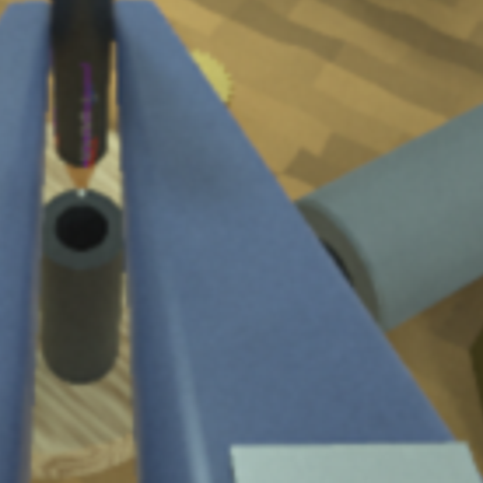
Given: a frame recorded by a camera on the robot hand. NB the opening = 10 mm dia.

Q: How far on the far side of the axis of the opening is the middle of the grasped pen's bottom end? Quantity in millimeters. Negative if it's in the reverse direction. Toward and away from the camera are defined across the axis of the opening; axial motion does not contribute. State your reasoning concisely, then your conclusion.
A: Bottom at [80, 194], opening at [81, 227]
Gap along the axis ≈ 6.9 mm
Pushed straight in, it lands at [80, 215]
Its miss has a component of 12.3 px further from the camera
Scale that way ≈ 4.71 px/mm
Offset = 12.3 / 4.71 = 2.6 mm
Final answer: +2.6
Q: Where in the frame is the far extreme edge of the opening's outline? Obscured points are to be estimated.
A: [81, 204]
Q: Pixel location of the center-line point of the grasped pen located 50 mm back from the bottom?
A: [82, 1]
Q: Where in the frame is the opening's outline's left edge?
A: [54, 227]
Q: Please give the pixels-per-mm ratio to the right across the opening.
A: 5.4
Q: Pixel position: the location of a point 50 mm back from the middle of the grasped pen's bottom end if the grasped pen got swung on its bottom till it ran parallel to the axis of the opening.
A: [82, 1]
